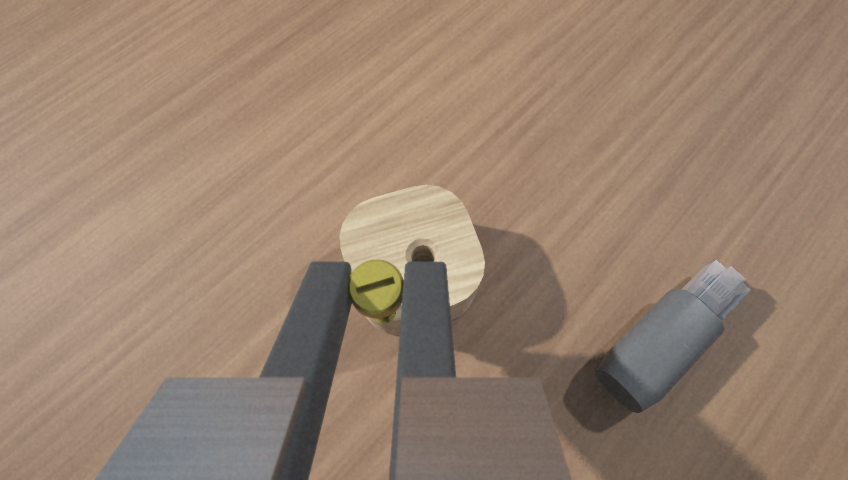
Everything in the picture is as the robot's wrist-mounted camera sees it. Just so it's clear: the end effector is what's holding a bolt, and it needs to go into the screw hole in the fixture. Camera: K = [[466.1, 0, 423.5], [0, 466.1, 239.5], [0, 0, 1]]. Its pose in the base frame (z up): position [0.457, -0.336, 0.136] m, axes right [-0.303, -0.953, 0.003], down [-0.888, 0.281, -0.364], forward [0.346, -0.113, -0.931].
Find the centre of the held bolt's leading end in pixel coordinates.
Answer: (384, 312)
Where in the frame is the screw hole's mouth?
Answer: (423, 254)
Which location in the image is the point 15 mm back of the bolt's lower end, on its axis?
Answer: (379, 297)
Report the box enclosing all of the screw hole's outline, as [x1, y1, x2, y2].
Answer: [410, 243, 435, 266]
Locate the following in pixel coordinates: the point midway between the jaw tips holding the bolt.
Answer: (379, 277)
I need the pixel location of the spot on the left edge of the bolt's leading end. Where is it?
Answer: (372, 313)
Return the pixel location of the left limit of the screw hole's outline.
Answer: (411, 256)
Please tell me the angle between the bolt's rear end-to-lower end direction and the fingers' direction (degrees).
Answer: 47
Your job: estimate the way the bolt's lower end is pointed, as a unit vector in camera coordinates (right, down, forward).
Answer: [-0.01, 0.36, 0.93]
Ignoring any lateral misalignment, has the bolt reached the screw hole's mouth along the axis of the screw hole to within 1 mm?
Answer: yes
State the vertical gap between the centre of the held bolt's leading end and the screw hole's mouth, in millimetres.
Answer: 0.2
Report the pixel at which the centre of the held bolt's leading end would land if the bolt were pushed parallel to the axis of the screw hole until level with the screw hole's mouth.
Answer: (384, 312)
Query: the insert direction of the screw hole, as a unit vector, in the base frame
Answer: [0.00, 0.00, -1.00]
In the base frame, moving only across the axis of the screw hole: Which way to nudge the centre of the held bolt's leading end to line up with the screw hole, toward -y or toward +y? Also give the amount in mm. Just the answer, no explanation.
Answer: 13.8 mm -y
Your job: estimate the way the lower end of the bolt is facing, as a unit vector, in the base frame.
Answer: [0.01, 0.00, -1.00]
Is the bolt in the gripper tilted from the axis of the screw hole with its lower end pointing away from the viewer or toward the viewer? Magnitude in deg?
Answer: 0°
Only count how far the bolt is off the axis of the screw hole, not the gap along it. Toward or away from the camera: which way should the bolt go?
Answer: Away from the camera
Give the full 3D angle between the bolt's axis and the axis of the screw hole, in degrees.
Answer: 0
